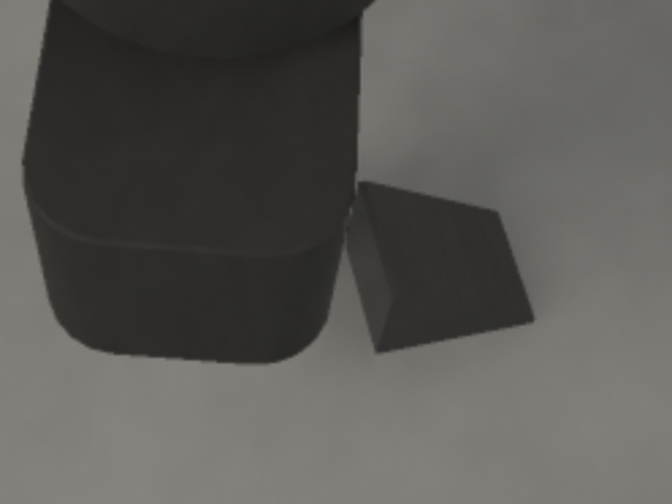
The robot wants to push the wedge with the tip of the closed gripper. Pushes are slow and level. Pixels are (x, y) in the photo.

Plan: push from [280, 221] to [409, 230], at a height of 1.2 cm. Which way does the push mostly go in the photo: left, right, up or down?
right

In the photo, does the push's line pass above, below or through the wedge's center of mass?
Above it

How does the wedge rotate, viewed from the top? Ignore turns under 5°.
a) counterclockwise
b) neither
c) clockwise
c
